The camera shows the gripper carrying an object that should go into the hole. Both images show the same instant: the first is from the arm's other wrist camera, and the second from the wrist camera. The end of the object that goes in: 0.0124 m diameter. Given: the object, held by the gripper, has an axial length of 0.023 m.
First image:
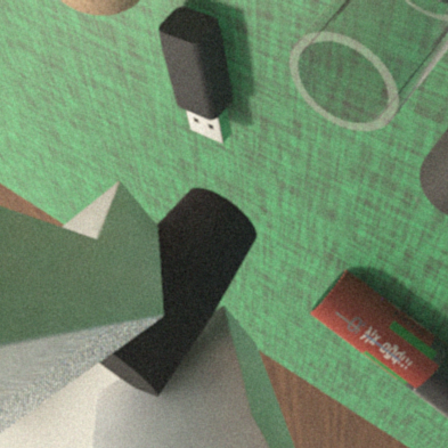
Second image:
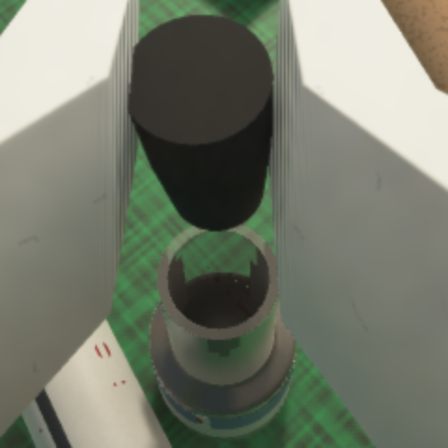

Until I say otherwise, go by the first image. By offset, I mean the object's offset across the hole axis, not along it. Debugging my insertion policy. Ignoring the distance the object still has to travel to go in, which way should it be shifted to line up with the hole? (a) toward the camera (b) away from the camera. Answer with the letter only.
a
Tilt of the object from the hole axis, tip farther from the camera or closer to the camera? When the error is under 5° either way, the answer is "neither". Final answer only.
neither
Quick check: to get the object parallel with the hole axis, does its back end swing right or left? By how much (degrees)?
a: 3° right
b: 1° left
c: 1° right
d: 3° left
d
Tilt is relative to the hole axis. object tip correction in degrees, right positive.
3
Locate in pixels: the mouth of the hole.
(341,83)
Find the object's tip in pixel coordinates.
(221,216)
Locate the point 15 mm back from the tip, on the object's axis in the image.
(150,312)
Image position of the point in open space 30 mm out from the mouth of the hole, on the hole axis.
(200,255)
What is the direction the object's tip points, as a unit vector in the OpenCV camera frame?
[0.59, -0.78, 0.21]
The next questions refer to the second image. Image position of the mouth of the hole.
(218,277)
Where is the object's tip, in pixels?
(217,186)
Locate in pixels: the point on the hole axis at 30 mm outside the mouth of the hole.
(211,177)
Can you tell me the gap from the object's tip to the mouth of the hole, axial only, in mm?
23.7
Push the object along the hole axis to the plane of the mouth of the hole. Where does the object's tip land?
(221,263)
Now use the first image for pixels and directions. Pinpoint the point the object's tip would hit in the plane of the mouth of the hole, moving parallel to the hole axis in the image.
(330,85)
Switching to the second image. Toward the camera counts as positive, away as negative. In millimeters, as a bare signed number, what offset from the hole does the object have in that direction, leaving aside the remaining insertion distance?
-1.8
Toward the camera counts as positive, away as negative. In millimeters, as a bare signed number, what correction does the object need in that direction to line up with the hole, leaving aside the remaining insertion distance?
1.8
